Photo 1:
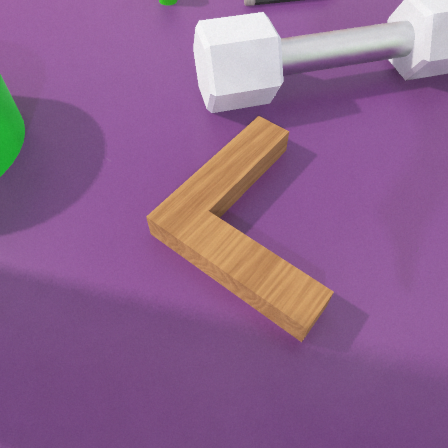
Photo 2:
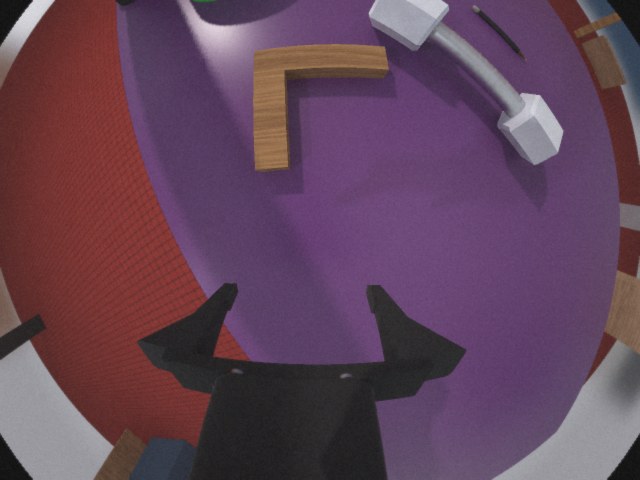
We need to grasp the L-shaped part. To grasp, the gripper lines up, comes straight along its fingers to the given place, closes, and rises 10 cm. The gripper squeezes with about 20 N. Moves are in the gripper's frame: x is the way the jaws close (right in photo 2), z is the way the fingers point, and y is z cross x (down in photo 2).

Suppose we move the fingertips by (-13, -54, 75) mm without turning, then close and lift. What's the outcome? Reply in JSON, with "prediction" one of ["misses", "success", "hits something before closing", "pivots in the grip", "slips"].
{"prediction": "success"}

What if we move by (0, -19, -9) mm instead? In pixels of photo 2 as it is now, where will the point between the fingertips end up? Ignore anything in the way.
(298, 267)

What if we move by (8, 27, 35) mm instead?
(315, 288)

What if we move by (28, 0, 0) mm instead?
(355, 289)

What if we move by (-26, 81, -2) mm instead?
(271, 373)

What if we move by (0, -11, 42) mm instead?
(304, 235)

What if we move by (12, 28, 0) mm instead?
(323, 325)

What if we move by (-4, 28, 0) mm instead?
(295, 326)
